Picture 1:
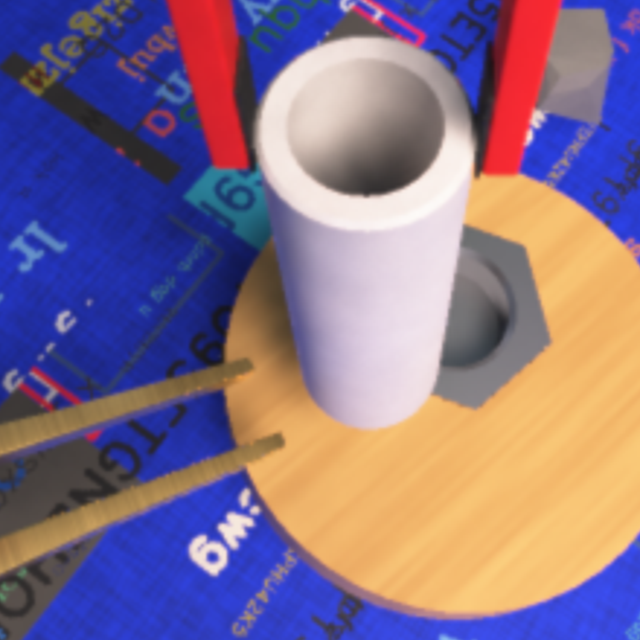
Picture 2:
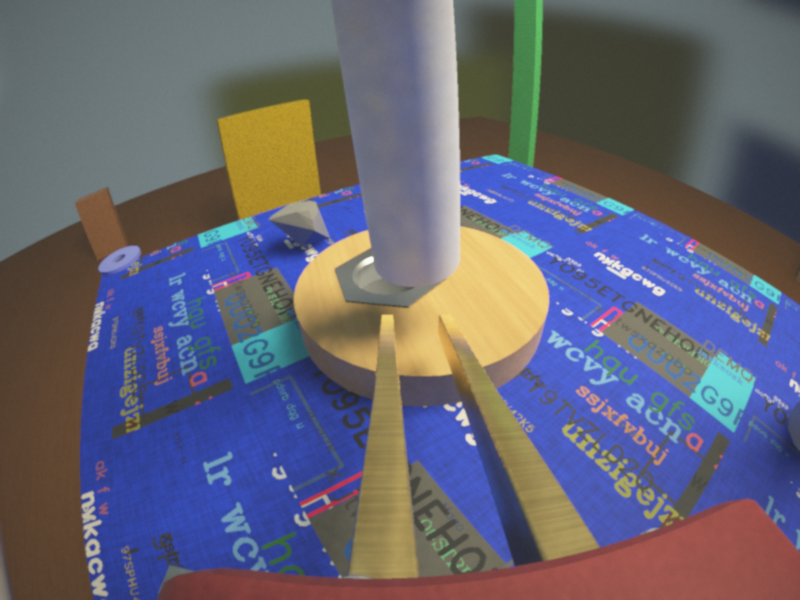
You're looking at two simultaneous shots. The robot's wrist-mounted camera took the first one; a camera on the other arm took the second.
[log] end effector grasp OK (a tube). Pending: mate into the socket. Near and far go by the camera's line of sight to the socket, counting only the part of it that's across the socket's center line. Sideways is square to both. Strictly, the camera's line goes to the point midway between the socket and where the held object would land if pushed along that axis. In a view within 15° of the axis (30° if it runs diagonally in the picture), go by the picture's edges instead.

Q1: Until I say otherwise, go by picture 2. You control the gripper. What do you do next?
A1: Tilt the tube's top 3.3° right and 6.2° to the far side, pivoting on its tip. Shift the tube 14 mm left and 39 mm to the far side. Then guide it straight in.
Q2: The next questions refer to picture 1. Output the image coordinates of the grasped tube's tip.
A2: x=369, y=360
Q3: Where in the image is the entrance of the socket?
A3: x=451, y=306
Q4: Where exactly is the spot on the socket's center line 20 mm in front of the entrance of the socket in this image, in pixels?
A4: x=463, y=284
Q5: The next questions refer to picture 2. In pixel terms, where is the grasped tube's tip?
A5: x=416, y=258
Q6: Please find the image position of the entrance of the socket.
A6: x=388, y=272
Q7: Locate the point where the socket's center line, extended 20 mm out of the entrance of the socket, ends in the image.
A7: x=386, y=242
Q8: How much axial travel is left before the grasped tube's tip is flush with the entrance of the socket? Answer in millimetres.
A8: 33 mm
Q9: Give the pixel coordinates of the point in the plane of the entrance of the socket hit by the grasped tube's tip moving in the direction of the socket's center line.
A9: x=417, y=314
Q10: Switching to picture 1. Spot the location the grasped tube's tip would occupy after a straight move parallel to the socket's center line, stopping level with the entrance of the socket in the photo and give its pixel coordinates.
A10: x=356, y=392
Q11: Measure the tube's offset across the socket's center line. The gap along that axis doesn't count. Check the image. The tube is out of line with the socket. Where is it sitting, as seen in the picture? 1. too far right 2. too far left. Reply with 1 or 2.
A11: 2
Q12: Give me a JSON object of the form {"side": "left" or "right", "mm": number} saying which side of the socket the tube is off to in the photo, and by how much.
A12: {"side": "left", "mm": 15}
